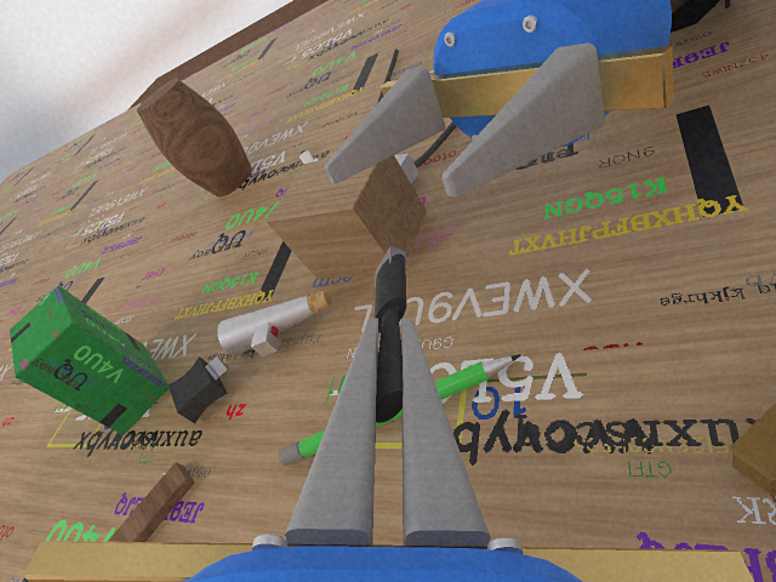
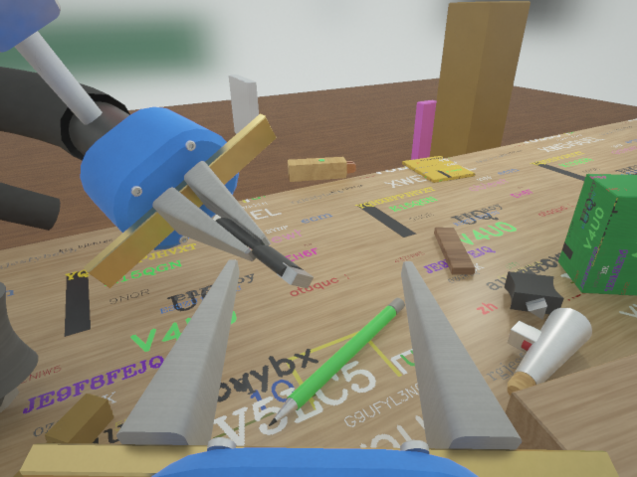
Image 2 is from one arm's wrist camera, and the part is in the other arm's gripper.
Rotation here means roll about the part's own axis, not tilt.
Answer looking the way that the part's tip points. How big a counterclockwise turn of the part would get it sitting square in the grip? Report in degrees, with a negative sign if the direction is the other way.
25.4

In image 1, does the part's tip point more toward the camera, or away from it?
away

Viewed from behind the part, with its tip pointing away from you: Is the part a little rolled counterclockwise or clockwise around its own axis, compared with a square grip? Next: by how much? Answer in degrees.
25.4° clockwise

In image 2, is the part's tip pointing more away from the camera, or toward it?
toward
